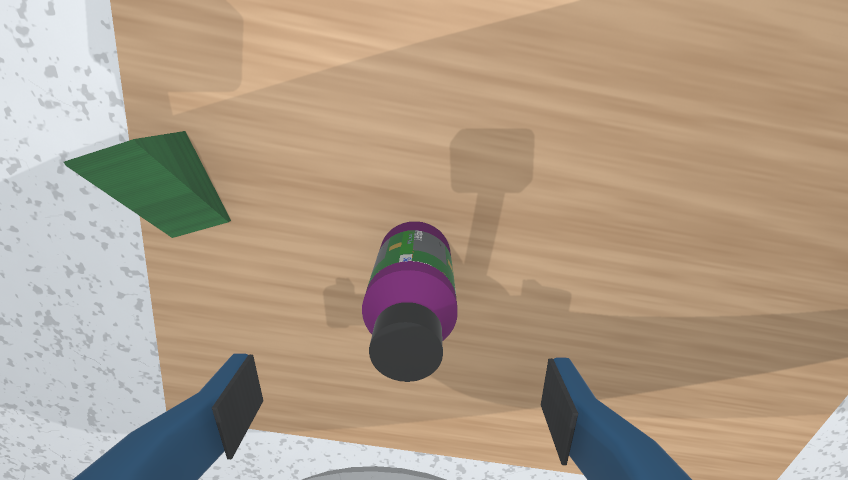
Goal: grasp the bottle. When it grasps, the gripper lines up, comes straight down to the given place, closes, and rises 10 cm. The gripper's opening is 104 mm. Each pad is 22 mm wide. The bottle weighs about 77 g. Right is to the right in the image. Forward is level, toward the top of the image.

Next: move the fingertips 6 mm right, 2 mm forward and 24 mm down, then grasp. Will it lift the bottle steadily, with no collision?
Yes
